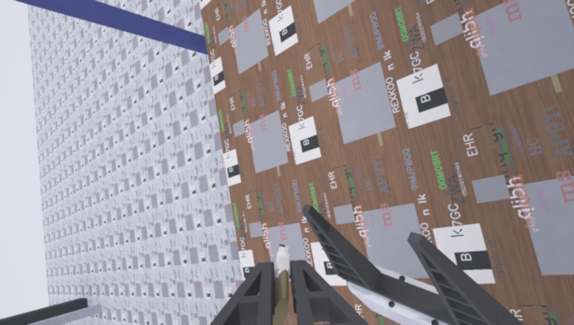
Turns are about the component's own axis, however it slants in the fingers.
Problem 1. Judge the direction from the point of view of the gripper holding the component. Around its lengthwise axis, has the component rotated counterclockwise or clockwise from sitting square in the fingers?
clockwise
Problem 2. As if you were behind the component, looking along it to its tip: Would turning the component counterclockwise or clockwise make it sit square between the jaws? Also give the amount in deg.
17 degrees counterclockwise
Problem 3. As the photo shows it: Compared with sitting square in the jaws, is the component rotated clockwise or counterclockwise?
clockwise
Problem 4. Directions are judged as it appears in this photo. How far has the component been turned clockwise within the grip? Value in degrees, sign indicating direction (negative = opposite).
17
